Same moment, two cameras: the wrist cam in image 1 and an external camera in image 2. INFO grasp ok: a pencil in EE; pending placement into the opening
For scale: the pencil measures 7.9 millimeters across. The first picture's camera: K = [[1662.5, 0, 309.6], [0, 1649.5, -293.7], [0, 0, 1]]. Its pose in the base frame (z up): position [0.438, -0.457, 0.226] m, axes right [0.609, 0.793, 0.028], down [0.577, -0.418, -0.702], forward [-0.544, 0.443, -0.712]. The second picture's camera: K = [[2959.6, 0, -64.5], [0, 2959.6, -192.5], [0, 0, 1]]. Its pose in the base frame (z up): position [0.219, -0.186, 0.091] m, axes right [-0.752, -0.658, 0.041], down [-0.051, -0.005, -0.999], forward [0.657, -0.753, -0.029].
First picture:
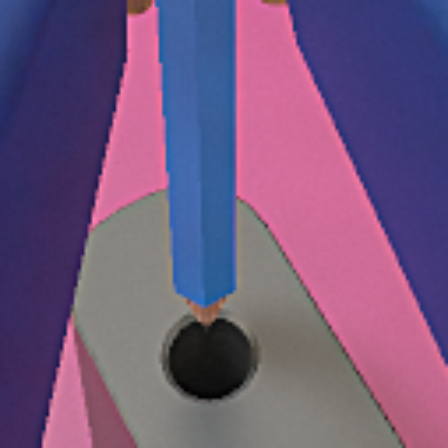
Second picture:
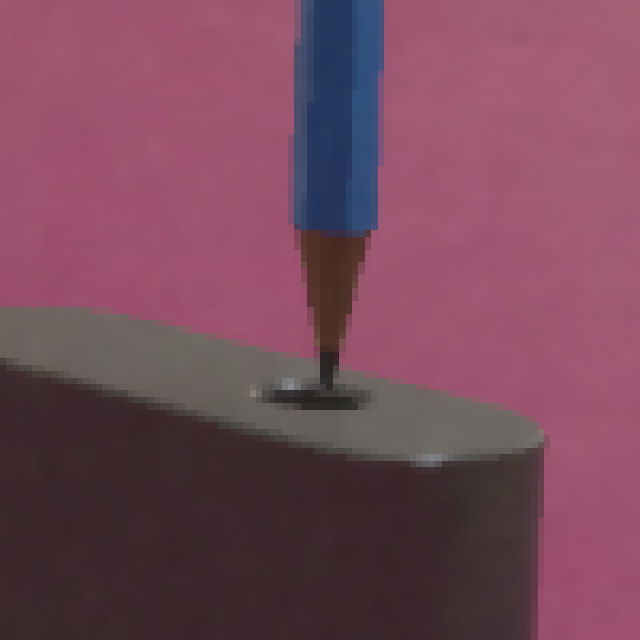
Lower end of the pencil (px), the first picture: [206, 327]
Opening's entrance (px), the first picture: [210, 354]
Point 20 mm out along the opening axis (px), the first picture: [207, 278]
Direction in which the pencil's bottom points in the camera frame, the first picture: [-0.03, 0.69, 0.73]
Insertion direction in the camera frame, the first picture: [-0.03, 0.70, 0.71]
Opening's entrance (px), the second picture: [311, 394]
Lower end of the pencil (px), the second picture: [327, 388]
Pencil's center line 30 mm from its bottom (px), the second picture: [339, 55]
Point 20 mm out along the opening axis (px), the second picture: [321, 176]
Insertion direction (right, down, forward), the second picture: [-0.04, 1.00, 0.03]
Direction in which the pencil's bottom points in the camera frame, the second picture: [-0.03, 1.00, 0.01]
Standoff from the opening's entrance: 1.3 mm
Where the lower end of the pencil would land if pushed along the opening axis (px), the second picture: [326, 402]
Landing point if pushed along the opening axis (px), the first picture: [207, 331]
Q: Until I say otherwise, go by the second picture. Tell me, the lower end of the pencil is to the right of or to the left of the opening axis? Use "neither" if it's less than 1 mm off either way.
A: Right
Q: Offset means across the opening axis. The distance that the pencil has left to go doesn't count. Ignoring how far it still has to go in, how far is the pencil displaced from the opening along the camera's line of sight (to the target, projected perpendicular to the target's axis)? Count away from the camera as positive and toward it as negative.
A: -2.5 mm
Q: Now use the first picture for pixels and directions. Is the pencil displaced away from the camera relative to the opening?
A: Yes
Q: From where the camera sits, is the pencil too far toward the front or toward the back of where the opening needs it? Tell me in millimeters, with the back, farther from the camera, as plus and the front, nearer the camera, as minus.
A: +2.8 mm
